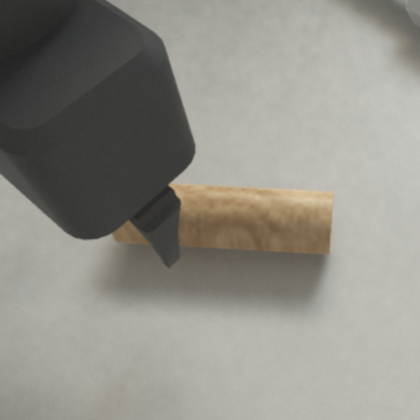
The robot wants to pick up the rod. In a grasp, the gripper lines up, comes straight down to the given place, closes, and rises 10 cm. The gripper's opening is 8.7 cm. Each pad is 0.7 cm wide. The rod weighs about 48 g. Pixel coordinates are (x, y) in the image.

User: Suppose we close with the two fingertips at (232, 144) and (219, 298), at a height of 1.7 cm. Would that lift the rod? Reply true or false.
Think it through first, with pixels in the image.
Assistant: Way in: clear.
The fingers overlap it by 1.4 cm from their tips.
Width at the pads: 3.0 cm
Once gripped, the pads press on it about 5° from head-on.
Weight: about 48 g
Center of mass: (226, 217), 0.1 cm horizontally from the middle of where it's gripped
The pads can hold that.
Answer: true
